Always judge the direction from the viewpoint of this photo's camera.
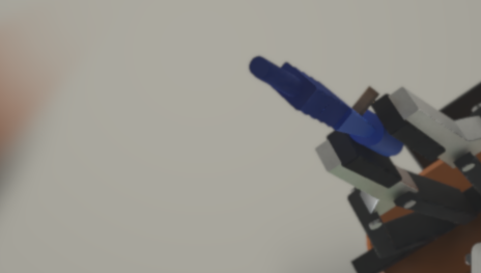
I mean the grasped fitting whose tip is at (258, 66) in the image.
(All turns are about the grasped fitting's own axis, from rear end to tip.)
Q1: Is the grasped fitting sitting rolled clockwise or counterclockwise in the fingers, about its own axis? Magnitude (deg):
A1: 16° counterclockwise
